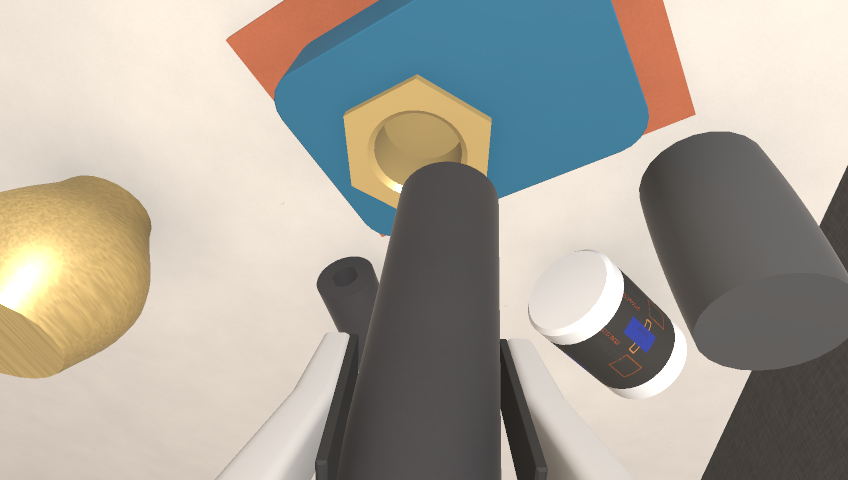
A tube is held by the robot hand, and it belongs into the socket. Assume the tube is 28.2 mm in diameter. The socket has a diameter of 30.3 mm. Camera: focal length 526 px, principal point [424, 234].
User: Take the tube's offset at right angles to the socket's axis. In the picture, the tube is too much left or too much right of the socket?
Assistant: Too much right
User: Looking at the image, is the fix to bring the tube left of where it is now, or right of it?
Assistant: The fix is to bring it left.
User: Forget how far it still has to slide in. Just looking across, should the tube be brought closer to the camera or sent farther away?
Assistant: farther away
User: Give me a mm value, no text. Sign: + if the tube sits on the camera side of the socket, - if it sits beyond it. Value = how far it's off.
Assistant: 6.9
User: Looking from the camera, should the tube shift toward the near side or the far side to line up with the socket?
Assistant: Far side
